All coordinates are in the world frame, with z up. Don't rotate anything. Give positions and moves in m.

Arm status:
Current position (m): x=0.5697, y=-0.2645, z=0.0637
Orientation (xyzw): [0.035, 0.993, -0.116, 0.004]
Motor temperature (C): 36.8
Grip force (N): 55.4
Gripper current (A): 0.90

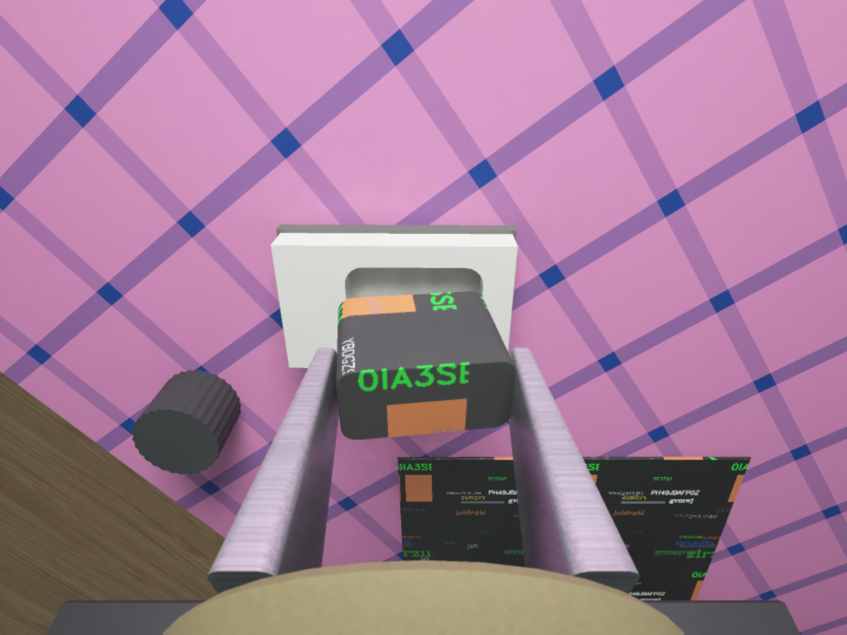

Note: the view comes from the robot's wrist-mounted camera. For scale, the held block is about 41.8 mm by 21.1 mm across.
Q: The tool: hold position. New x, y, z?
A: x=0.5697, y=-0.2645, z=0.0637
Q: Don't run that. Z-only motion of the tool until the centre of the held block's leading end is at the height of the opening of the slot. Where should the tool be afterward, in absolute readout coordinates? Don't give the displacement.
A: x=0.5697, y=-0.2645, z=0.0388
